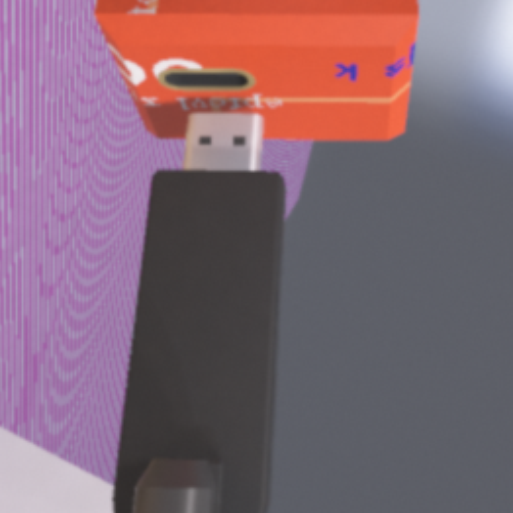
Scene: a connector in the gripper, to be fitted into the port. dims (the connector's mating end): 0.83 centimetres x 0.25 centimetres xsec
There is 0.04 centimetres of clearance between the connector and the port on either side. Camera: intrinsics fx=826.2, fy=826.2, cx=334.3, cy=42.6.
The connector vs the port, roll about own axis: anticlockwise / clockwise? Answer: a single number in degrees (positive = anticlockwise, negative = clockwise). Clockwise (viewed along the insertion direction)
0
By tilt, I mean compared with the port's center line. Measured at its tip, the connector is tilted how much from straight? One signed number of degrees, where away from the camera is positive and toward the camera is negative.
-6°
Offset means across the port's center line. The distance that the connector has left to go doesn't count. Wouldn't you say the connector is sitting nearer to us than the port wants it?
No
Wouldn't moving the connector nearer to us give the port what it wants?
Yes
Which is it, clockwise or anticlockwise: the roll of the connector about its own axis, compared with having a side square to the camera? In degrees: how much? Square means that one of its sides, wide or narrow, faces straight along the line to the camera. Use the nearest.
9 degrees anticlockwise
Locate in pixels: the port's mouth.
(206, 79)
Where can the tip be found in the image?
(226, 115)
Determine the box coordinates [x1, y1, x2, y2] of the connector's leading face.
[188, 111, 263, 120]
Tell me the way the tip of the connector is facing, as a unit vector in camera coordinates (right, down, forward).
[0.02, -0.90, 0.45]
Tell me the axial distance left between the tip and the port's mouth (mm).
2.1
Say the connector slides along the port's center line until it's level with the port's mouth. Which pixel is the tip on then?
(227, 99)
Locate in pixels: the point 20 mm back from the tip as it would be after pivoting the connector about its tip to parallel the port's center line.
(208, 299)
